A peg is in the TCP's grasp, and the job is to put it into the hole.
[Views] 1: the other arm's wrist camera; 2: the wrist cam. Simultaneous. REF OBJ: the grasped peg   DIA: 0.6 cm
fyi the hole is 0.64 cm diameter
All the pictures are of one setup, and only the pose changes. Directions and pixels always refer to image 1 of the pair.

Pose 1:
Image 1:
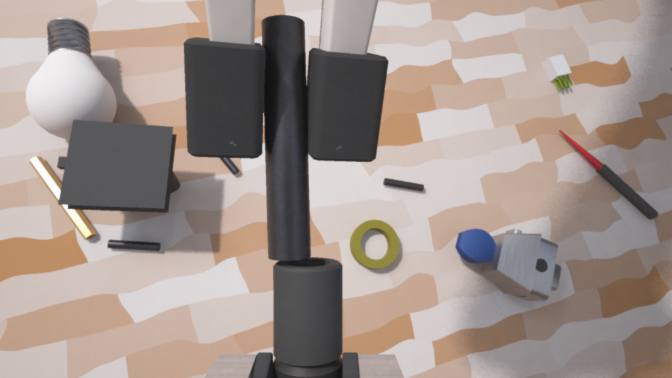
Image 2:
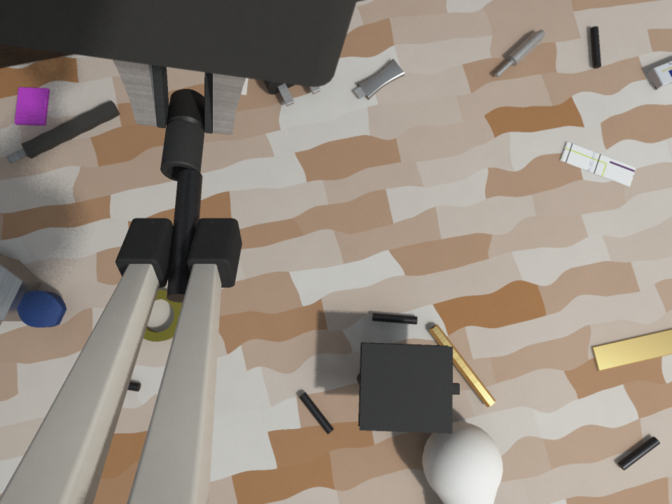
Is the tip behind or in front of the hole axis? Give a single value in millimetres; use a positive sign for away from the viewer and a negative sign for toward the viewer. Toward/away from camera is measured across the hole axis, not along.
0
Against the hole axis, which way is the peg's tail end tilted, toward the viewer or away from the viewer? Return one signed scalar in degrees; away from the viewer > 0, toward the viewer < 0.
-1

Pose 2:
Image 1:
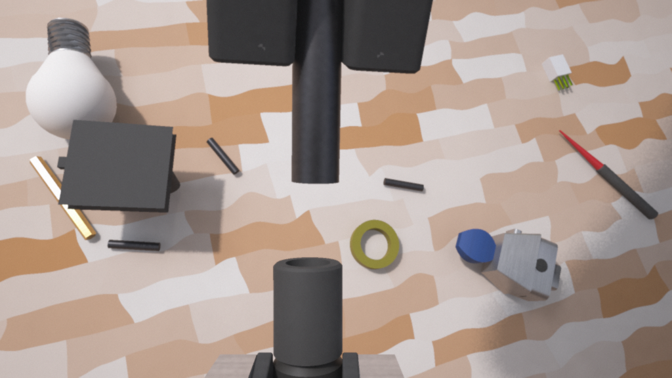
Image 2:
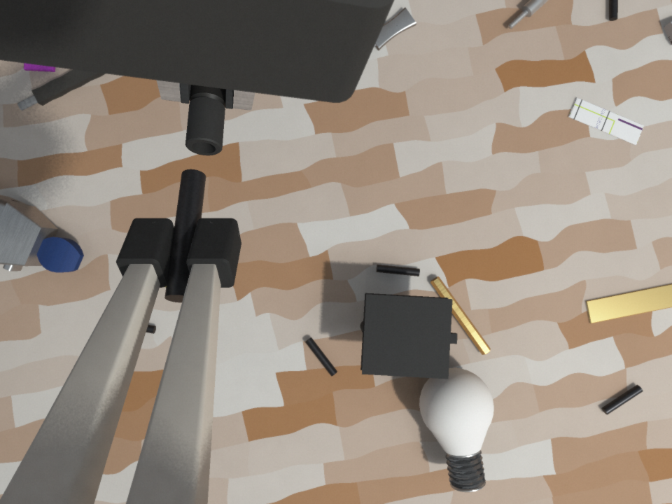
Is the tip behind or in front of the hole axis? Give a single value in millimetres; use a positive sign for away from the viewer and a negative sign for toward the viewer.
-7
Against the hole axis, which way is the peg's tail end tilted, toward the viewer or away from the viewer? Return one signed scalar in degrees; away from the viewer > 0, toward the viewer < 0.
-6

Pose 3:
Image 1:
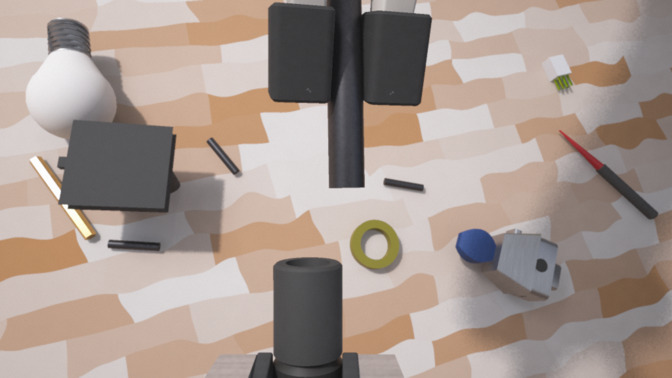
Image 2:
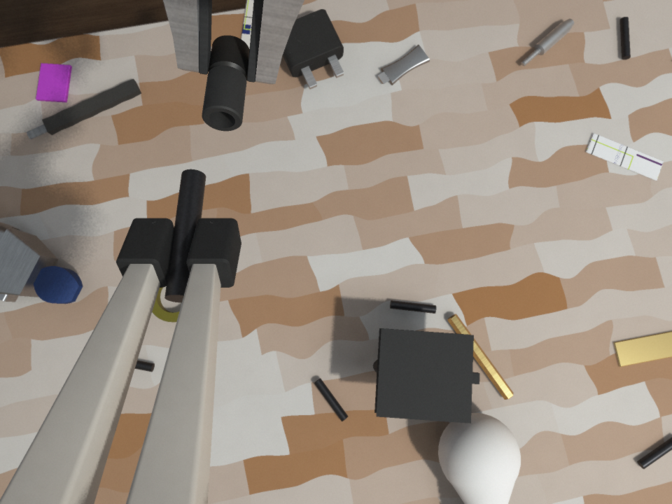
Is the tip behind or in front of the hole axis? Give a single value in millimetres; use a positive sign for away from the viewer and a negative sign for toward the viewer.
10
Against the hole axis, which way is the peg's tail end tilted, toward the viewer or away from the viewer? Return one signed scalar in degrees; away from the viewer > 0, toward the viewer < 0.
0

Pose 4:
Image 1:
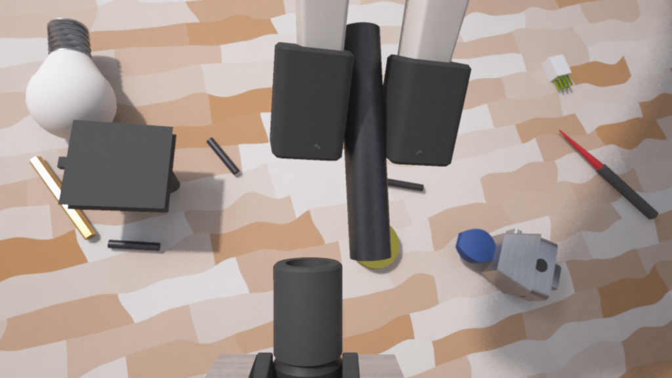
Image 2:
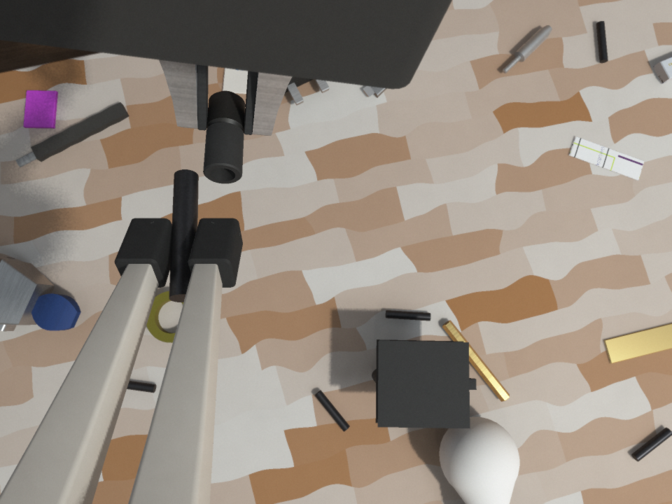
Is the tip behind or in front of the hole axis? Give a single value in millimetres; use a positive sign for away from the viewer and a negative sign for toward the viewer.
1
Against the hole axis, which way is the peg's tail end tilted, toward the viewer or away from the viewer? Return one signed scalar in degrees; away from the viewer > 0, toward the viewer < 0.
-1
